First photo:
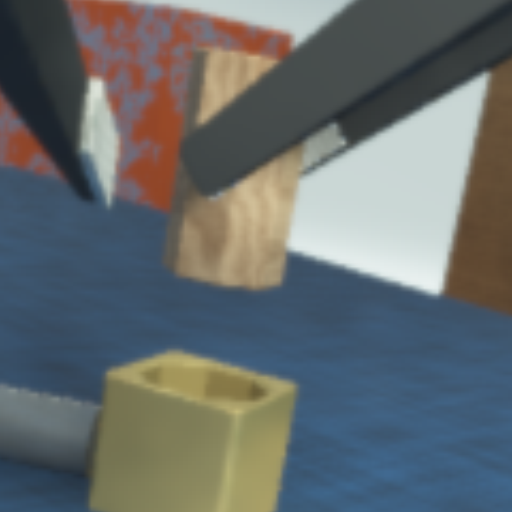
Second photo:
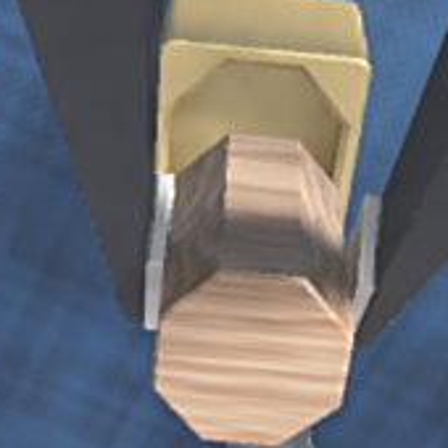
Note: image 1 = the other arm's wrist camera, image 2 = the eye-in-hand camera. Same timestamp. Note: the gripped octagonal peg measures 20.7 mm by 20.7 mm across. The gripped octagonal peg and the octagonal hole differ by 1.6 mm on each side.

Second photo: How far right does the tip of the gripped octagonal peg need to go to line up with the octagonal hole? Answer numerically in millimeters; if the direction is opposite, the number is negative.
0
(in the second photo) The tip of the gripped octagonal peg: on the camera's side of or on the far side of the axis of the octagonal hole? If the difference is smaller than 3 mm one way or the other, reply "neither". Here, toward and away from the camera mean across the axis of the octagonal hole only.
neither
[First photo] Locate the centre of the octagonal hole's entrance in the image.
(205, 378)
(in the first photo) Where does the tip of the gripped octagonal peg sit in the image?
(221, 276)
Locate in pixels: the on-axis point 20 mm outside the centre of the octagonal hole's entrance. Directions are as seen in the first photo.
(221, 276)
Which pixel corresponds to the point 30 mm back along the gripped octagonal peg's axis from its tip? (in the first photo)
(247, 111)
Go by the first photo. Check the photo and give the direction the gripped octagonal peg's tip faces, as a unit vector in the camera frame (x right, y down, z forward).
[-0.17, 0.94, 0.29]
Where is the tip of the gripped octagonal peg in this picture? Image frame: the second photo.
(253, 213)
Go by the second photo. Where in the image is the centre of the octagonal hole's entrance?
(252, 154)
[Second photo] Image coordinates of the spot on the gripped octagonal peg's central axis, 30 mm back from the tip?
(251, 323)
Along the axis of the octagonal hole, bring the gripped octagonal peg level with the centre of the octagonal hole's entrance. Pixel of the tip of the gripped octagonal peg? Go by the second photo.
(254, 154)
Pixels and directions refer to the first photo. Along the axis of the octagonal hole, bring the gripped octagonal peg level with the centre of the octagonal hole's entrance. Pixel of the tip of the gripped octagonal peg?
(204, 378)
